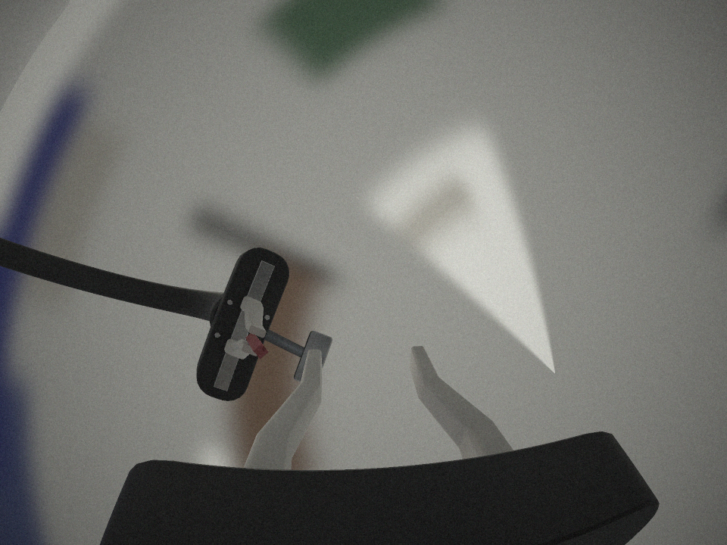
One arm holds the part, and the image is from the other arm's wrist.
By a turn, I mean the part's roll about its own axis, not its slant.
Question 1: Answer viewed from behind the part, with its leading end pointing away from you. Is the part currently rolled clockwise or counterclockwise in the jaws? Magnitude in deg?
29 degrees counterclockwise
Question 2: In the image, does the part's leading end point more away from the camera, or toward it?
toward
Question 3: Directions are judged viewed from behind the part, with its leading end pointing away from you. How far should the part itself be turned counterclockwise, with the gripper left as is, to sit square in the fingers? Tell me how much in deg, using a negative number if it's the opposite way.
-29
